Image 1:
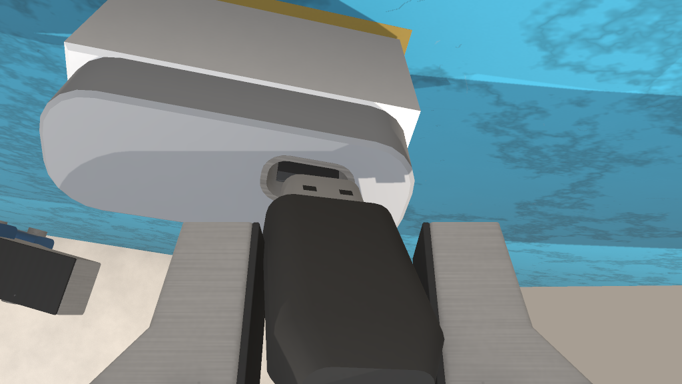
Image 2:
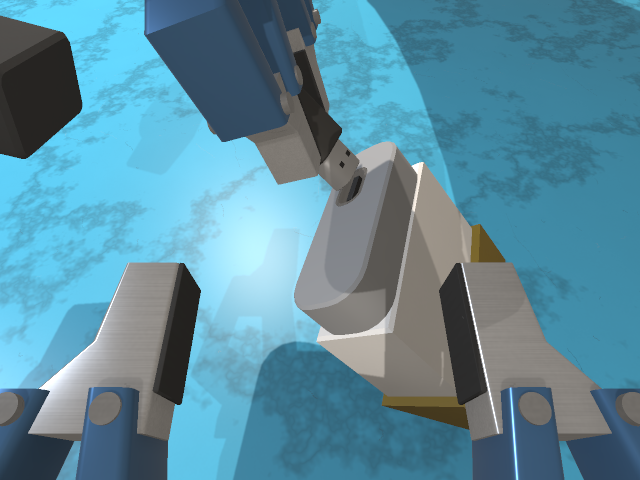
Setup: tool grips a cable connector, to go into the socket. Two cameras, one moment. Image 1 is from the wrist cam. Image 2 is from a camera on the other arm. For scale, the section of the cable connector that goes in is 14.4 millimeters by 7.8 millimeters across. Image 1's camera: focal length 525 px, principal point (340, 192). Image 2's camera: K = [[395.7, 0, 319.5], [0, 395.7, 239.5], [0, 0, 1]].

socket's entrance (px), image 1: (307, 183)
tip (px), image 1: (320, 195)
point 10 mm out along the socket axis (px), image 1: (305, 218)
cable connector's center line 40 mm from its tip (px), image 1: (359, 364)
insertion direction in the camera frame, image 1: [-0.02, -0.61, 0.80]
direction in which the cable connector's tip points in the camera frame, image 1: [-0.15, -0.49, 0.86]
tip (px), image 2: (348, 175)
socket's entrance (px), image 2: (351, 186)
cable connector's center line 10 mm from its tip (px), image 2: (326, 154)
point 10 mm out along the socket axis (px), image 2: (332, 165)
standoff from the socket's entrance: 3 mm
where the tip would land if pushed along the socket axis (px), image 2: (353, 181)
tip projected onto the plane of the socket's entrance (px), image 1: (320, 185)
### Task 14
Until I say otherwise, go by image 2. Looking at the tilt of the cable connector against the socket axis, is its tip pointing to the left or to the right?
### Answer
right
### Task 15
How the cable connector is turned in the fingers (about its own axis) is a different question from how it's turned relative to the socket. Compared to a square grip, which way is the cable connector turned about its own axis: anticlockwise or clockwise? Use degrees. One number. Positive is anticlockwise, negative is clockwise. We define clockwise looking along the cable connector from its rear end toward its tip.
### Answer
-12
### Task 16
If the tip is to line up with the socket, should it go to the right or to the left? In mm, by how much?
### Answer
left, 1 mm
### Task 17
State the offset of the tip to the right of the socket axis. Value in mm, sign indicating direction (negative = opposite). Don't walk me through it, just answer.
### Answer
1
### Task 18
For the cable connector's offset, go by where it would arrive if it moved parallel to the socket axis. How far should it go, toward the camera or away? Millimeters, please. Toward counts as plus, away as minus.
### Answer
+2 mm
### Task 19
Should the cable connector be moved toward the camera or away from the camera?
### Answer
toward the camera
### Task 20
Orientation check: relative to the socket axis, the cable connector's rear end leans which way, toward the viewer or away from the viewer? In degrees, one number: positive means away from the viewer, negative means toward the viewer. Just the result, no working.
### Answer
10
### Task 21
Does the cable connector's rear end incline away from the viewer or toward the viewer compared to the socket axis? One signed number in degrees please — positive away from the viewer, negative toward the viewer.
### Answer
10
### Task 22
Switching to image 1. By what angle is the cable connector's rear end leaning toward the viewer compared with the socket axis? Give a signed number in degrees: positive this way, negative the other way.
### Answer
8
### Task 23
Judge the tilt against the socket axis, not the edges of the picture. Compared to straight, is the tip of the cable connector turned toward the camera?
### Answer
No
